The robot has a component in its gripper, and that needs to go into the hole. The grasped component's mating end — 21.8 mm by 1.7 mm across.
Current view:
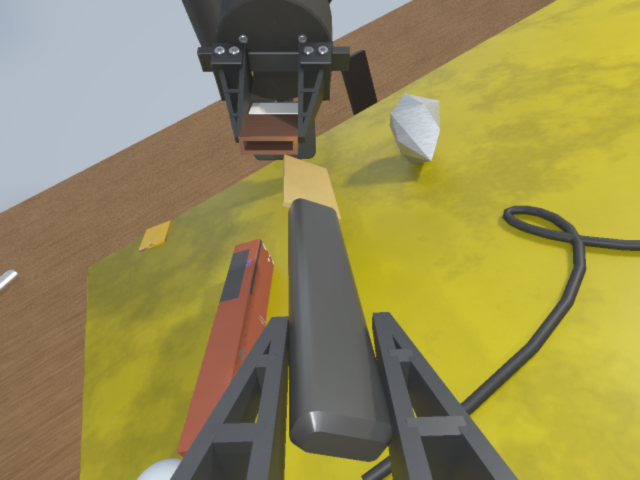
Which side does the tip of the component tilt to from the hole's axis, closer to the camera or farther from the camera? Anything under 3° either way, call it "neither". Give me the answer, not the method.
farther

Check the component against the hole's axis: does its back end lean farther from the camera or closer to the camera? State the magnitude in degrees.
closer, 7°

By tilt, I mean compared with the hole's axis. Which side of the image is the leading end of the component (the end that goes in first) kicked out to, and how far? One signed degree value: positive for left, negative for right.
2°

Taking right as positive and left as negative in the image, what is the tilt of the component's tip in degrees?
-2°

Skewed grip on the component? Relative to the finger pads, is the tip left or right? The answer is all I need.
left

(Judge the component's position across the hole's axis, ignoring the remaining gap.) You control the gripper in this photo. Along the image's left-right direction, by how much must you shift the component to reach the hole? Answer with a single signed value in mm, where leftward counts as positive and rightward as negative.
+19.4 mm

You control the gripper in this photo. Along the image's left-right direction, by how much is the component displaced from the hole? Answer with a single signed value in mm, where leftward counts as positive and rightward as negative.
-19.4 mm

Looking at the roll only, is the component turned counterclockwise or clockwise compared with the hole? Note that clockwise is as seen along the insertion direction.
clockwise

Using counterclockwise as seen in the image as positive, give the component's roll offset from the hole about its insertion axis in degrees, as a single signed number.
-21

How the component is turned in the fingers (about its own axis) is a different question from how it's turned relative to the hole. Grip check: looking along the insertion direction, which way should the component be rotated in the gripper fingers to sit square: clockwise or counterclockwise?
Counterclockwise

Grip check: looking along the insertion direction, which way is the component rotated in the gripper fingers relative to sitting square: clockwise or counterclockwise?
Clockwise

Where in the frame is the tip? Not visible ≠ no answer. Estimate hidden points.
[305, 162]

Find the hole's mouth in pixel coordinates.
[268, 145]

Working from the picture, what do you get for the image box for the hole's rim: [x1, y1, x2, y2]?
[243, 140, 293, 150]

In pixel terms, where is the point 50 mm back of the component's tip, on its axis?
[310, 202]

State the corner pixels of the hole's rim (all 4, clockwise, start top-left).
[243, 141], [292, 140], [293, 150], [244, 150]

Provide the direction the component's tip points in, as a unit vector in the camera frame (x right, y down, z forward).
[-0.07, -0.50, 0.86]

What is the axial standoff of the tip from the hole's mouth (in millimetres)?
12.4 mm

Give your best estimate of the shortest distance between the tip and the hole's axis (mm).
19.4 mm
